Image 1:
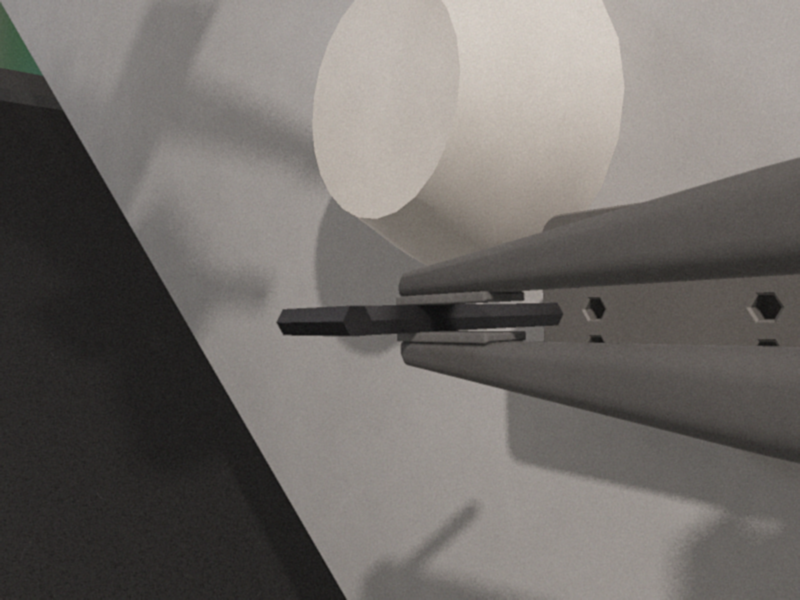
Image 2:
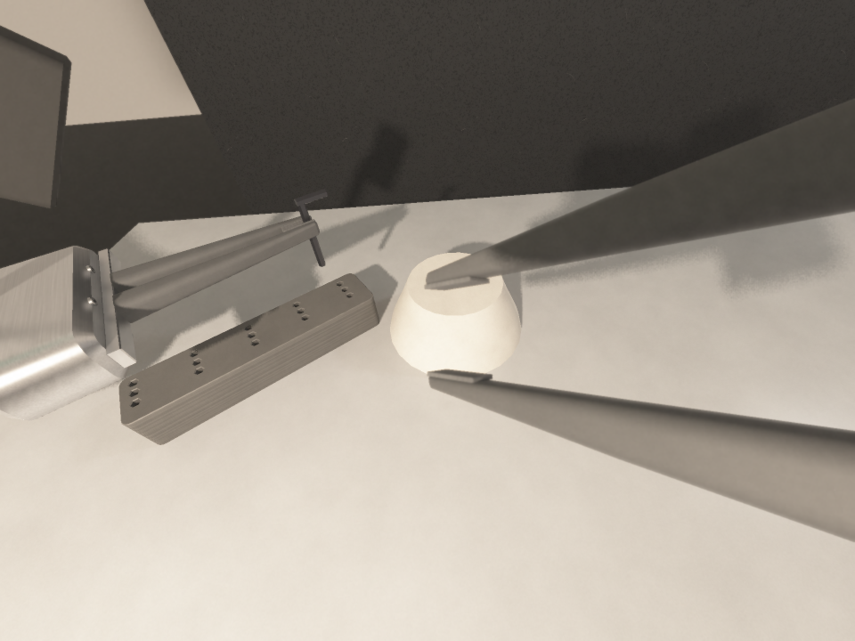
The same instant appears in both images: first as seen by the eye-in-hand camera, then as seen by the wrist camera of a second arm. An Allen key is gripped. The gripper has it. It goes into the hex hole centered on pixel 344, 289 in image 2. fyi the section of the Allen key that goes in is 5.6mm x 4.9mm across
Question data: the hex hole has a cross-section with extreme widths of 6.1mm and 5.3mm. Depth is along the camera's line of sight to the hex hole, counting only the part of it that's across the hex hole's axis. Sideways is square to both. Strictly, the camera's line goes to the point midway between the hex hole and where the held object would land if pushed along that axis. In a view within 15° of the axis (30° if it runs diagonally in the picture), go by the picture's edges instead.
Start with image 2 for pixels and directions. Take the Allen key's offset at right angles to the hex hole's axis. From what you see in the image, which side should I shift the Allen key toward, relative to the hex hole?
The right
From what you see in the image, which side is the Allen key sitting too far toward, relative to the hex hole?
The left
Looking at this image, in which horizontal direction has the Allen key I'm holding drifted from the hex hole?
To the left.
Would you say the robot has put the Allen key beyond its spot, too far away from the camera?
No
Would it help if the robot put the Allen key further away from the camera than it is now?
Yes
